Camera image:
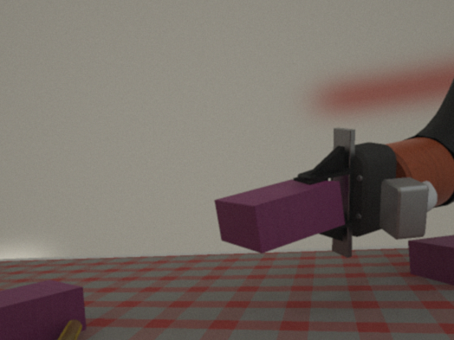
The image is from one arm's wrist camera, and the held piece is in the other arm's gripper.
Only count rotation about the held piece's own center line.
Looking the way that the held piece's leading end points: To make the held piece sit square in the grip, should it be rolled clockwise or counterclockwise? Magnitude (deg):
Counterclockwise, 9 deg
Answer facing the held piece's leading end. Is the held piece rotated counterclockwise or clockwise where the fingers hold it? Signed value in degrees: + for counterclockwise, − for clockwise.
+9
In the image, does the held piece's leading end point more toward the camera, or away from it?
Toward
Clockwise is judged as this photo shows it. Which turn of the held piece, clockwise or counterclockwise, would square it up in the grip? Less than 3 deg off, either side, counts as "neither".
Clockwise
